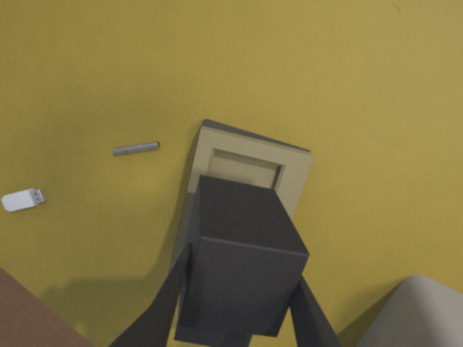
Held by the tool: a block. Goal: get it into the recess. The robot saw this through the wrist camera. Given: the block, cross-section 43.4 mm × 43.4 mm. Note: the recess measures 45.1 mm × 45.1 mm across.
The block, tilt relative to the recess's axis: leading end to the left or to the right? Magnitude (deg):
Left, 4 degrees

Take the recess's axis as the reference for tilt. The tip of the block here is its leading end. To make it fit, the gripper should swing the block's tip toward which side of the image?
Right

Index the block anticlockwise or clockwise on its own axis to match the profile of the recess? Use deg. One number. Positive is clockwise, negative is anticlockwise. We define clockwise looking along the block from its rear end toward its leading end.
0

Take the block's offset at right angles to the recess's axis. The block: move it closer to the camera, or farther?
Closer

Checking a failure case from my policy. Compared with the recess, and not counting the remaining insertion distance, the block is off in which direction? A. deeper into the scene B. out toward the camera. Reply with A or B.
A

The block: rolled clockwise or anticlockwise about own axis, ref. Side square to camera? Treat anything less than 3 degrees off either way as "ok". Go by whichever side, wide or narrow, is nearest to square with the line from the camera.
Clockwise

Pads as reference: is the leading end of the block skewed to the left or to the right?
Left

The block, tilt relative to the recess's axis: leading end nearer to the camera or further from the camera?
Nearer

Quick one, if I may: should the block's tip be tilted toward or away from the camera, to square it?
Away
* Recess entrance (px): (239, 191)
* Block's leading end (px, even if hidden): (228, 214)
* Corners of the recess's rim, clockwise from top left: (214, 151), (282, 167), (263, 227), (199, 213)
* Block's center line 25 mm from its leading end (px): (232, 238)
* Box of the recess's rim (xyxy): [199, 151, 282, 227]
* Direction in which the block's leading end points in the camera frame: [-0.09, -0.36, 0.93]
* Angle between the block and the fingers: 7 degrees
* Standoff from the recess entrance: 27.6 mm
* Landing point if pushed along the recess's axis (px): (227, 196)
